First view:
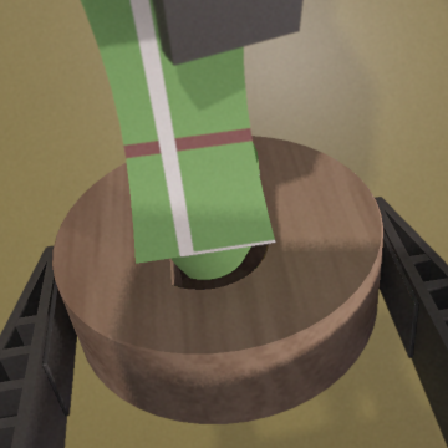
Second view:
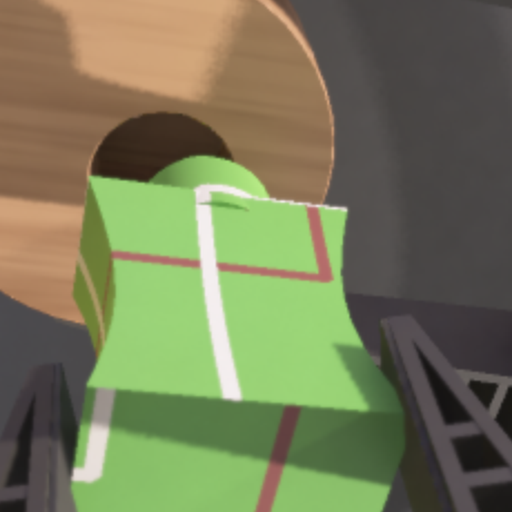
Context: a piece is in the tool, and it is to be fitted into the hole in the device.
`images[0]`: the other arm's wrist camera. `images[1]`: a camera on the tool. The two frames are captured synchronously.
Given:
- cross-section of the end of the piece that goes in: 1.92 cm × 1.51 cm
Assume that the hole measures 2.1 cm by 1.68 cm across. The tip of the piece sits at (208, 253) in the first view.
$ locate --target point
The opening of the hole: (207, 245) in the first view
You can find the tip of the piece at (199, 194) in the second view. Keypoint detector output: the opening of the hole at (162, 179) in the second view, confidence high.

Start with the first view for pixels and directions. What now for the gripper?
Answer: Move the piece 5.3 mm away from the camera. Then slide it straight in.
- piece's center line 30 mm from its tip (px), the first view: (182, 93)
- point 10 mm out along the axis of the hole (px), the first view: (200, 200)
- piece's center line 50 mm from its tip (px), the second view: (232, 419)
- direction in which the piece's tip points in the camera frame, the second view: [-0.12, -0.61, 0.79]
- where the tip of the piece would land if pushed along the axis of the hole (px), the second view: (198, 184)
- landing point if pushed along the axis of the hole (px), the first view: (210, 265)

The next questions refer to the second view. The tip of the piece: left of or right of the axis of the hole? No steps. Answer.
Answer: right

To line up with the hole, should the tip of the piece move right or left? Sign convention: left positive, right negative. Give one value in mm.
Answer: +5.2

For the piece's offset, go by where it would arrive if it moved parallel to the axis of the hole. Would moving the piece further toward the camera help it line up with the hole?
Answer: Yes

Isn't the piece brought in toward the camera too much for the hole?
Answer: No
